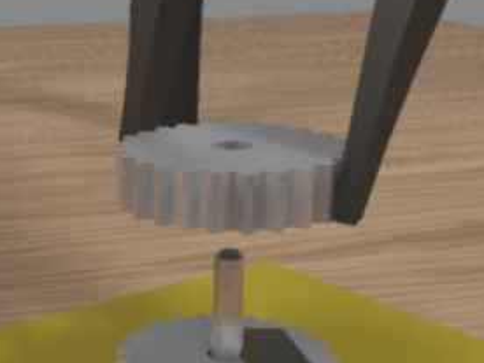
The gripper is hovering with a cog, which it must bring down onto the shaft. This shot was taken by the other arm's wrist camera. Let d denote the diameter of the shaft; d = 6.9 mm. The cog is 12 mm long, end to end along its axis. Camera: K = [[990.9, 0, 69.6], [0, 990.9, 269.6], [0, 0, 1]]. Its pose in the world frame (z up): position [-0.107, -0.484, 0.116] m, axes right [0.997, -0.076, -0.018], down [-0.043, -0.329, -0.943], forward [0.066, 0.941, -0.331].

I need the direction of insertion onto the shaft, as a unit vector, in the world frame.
[0.00, 0.00, -1.00]
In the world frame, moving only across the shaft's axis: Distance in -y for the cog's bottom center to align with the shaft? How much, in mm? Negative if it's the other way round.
0.0
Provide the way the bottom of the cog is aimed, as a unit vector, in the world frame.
[0.01, 0.01, -1.00]
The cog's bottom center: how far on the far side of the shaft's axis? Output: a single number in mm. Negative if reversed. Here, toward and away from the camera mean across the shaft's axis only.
-0.1
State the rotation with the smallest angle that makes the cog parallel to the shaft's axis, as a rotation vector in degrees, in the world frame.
[0, 1, 0]
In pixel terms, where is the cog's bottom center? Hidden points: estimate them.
[231, 199]
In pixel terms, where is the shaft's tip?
[229, 251]
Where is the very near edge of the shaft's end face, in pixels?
[229, 254]
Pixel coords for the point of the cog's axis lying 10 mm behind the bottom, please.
[232, 155]
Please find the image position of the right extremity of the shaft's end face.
[239, 251]
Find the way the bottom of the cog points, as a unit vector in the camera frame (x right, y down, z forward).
[0.03, 0.94, 0.34]
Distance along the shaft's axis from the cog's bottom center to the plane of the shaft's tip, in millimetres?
12.4 mm
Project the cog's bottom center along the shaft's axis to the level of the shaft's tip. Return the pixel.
[229, 251]
